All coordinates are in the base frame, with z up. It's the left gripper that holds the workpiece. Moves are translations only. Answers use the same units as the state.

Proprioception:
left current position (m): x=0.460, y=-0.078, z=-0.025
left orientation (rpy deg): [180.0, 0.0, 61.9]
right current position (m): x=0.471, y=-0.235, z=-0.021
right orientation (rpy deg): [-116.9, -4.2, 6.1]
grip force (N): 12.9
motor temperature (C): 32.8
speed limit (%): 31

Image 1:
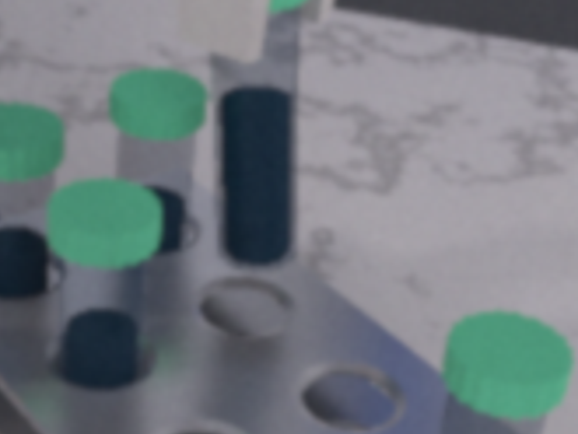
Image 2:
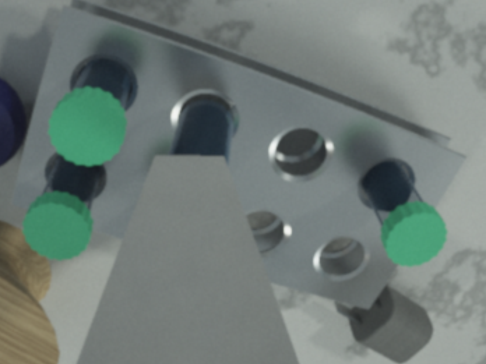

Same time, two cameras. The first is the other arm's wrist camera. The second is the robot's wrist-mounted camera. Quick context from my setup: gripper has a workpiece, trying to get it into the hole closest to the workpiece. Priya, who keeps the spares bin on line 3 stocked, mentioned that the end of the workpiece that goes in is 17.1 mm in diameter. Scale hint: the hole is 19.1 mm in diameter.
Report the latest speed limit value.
31%
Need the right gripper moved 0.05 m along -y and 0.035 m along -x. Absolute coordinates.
x=0.436, y=-0.285, z=-0.021
